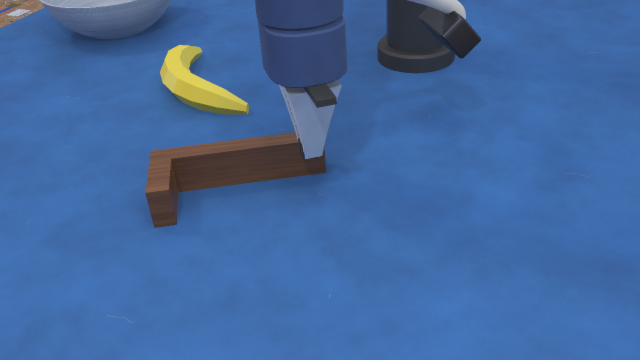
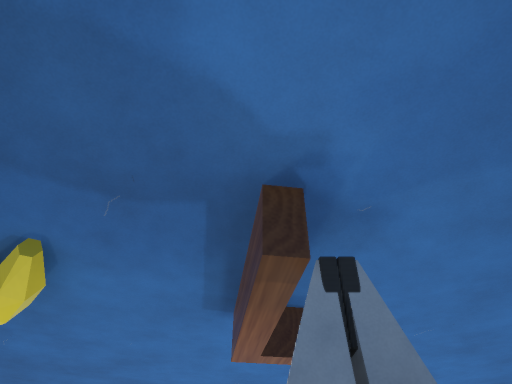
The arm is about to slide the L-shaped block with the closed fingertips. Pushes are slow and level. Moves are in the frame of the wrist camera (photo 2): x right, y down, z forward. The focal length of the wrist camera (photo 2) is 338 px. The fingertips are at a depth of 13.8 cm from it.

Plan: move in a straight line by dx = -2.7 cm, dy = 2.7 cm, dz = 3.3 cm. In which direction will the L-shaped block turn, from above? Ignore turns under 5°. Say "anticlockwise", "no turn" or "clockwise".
anticlockwise
